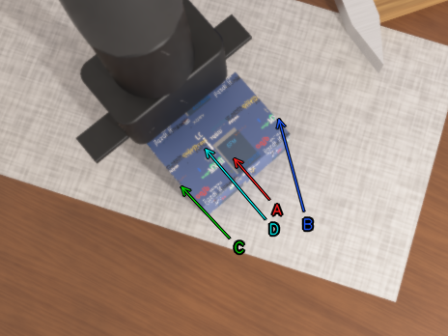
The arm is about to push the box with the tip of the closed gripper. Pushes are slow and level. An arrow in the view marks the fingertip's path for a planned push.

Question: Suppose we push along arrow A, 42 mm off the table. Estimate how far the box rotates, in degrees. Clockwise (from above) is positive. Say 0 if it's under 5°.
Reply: 0
